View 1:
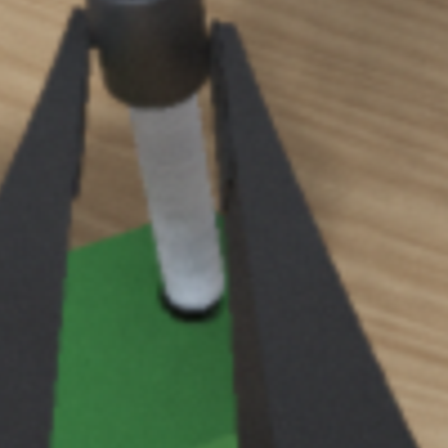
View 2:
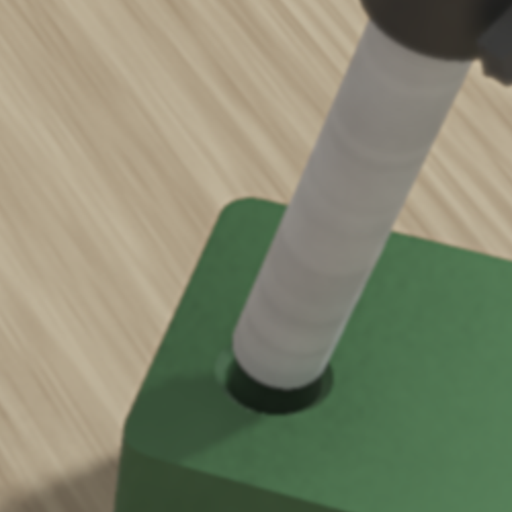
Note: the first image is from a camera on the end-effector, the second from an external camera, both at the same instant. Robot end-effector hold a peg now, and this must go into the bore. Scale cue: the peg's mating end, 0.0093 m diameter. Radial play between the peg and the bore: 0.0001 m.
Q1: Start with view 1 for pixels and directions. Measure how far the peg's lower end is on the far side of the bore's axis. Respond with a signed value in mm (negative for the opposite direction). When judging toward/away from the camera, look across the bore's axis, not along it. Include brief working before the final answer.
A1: View 1: tip at (195, 286), bore at (192, 294)
View 2: tip at (278, 351), bore at (274, 373)
Let g be the gap along the axis, d the offset away from view 1's camera, and s the offset to the right in view 1
s ≈ 0.0 mm
In view 1 it looks 1.5 mm out along the axis: 0.5 g + 0.87 d = 1.5
In view 2 it looks 2.2 mm out along the axis: 0.71 g - 0.45 d + 0.54 s = 2.2
Solving: g = 3.1 mm, d = 0.0 mm
Final answer: 0.0
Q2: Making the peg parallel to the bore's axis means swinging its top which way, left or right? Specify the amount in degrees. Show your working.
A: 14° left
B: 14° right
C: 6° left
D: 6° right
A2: Tip at (195, 286)
50 mm back along its center line: (159, 86)
If it were straight, that would be at (248, 102)
The difference has a component of 90.0 px left
At about 7.61 px/mm, that's 90.0 / 7.61 = 11.8 mm
Its top leans asin(11.8 / 50) = 14° that way, so its tip points right
Final answer: B
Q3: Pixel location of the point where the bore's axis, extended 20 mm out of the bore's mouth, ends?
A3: (211, 232)
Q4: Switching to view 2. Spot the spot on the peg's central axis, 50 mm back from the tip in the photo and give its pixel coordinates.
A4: (429, 20)
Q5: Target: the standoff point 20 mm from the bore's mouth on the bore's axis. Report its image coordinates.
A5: (299, 221)
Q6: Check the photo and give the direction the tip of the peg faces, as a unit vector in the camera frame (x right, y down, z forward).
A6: [-0.07, 0.49, 0.87]
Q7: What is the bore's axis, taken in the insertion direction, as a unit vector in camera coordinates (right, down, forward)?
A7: [0.04, 0.67, 0.75]
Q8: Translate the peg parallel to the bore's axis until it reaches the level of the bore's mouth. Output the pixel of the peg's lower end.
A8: (274, 373)
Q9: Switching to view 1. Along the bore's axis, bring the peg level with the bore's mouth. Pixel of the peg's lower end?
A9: (192, 295)
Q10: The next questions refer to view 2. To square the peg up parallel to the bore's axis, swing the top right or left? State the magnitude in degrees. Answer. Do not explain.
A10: left, 9°
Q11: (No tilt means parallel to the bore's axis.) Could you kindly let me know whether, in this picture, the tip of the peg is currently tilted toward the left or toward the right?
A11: The tip is tilted toward the left.
